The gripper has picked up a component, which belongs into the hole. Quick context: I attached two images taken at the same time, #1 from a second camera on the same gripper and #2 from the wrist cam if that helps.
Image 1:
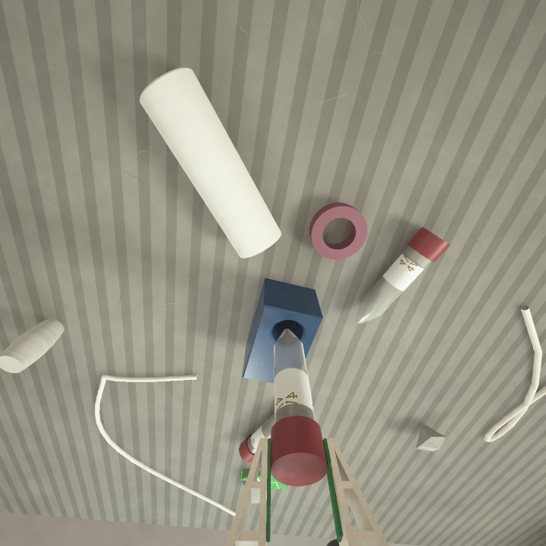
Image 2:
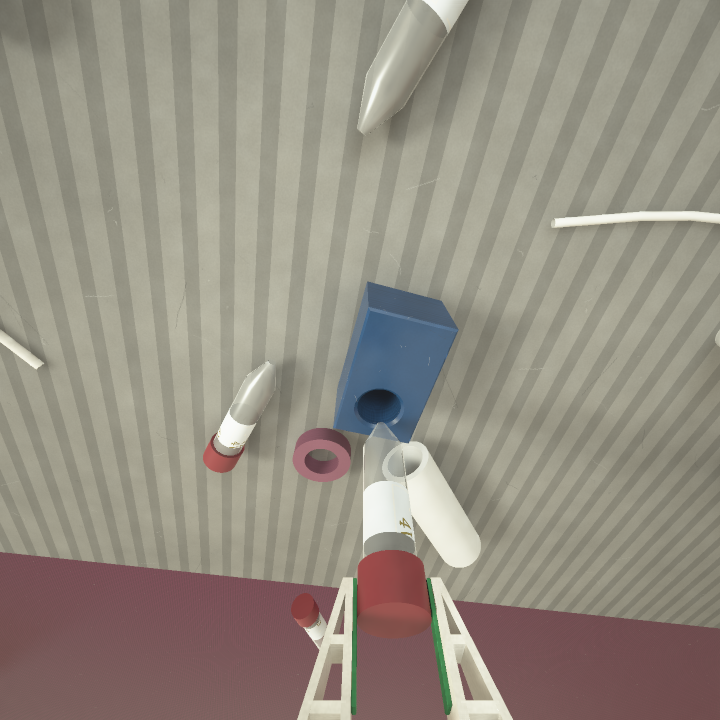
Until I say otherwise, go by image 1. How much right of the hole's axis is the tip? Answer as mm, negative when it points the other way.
-0.4
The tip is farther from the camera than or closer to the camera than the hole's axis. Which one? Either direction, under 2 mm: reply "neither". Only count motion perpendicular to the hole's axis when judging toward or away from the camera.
closer
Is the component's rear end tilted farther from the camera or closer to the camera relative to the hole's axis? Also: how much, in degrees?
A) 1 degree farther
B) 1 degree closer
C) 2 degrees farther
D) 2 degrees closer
D
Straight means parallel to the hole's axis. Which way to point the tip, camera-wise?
Toward the camera.
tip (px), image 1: (287, 331)
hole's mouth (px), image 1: (287, 334)
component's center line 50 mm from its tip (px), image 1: (293, 400)
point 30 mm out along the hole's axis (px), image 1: (290, 370)
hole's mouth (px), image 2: (379, 409)
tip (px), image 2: (381, 425)
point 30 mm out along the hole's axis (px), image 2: (382, 455)
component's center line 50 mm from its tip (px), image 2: (387, 523)
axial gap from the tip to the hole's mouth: 4.5 mm
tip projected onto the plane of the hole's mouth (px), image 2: (380, 419)
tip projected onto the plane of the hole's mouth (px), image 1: (286, 326)
